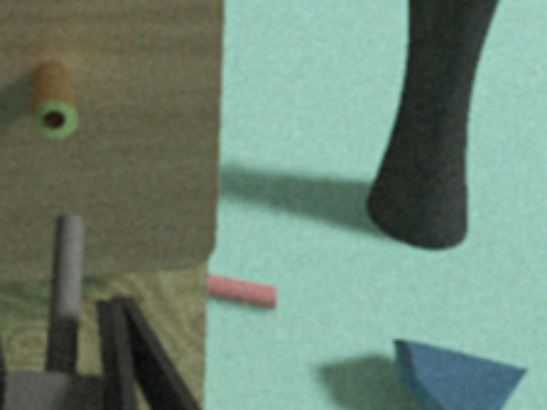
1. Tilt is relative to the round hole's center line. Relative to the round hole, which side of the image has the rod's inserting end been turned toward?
Right

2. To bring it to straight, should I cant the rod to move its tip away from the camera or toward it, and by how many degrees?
Tip away from the camera, 20°

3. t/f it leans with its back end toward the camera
false

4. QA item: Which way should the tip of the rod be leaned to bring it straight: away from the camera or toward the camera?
The tip should be leaned 20° away from the camera.

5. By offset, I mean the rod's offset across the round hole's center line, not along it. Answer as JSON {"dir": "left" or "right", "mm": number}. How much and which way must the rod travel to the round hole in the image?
{"dir": "left", "mm": 1.5}

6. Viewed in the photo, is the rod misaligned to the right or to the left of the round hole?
Right

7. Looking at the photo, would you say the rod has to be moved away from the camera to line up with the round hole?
Yes
